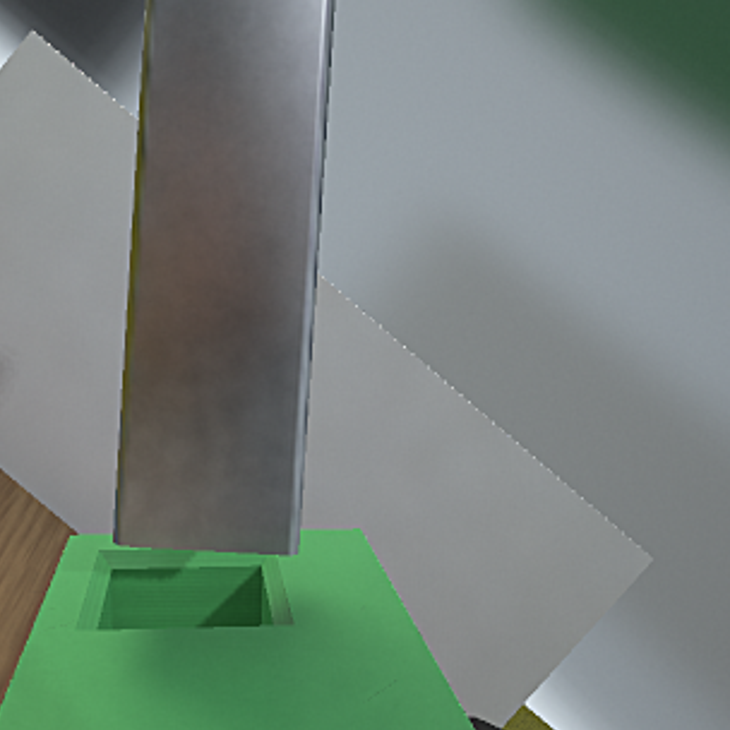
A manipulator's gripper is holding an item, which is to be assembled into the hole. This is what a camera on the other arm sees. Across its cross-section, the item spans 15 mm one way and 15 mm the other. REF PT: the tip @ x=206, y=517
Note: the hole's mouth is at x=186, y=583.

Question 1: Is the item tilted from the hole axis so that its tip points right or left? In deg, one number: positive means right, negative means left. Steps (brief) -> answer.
Tip at x=206, y=517
30 mm back along its center line: x=228, y=175
If it were straight, that would be at x=203, y=175
The difference has a component of 24.3 px right
At about 11.46 px/mm, that's 24.3 / 11.46 = 2.1 mm
Its back end leans asin(2.1 / 30) = 4° that way, so its tip points left
Answer: -4
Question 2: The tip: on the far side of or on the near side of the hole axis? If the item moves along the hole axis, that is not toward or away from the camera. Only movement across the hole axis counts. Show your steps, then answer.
Tip at x=206, y=517, hole at x=186, y=583
Gap along the axis ≈ 8.0 mm
Pushed straight in, it lands at x=207, y=608
Its miss has a component of 25.5 px to the near side
Scale that way ≈ 4.61 px/mm
Offset = 25.5 / 4.61 = 5.5 mm
Answer: Near side
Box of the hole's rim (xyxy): [94, 551, 275, 622]
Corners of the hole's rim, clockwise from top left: x=111, y=555, x=261, y=551, x=275, y=617, x=94, y=622
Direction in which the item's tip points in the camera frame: [-0.06, 1.00, 0.02]
